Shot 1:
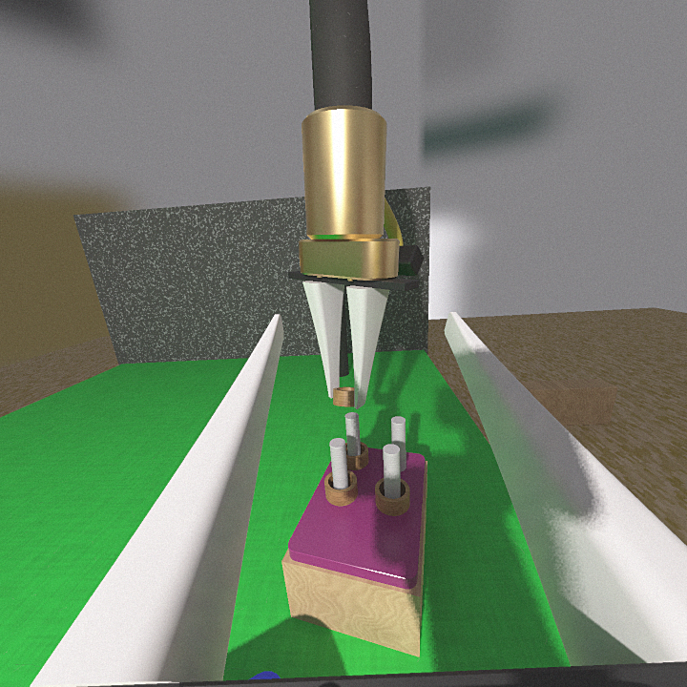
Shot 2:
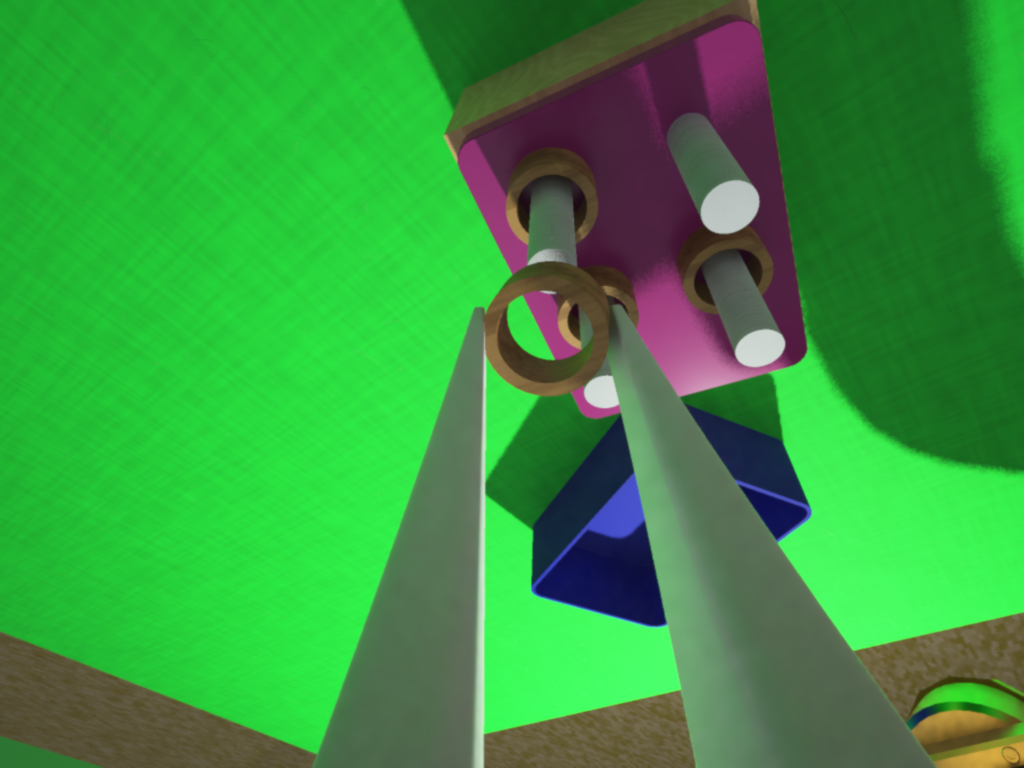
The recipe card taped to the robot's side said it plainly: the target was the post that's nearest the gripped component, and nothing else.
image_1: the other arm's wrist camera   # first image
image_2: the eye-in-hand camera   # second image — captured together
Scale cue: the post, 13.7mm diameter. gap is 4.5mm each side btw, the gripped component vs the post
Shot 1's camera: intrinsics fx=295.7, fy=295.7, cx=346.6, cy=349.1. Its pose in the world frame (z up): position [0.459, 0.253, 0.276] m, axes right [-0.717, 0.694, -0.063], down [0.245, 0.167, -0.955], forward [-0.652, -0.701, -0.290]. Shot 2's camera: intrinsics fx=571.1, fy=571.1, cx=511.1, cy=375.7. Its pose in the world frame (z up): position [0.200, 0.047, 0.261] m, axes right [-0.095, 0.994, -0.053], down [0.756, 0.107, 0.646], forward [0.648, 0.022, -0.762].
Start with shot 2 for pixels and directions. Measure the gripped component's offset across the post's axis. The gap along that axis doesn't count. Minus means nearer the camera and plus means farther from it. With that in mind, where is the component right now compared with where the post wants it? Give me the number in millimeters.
+4.7 mm

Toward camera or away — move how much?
4.7 mm toward the camera.

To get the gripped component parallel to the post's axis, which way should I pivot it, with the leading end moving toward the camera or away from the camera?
Toward

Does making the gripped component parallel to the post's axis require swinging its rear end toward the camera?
No
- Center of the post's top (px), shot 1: [351, 415]
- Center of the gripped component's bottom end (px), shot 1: [347, 403]
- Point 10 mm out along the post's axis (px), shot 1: [351, 406]
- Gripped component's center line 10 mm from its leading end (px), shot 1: [348, 393]
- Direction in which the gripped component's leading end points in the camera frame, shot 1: [-0.02, 1.00, 0.01]
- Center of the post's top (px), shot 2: [551, 271]
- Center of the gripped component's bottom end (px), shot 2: [551, 318]
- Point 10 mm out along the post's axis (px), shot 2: [551, 291]
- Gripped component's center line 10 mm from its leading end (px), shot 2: [546, 331]
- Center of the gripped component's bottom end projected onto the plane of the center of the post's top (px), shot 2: [551, 286]
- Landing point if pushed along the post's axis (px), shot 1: [348, 417]
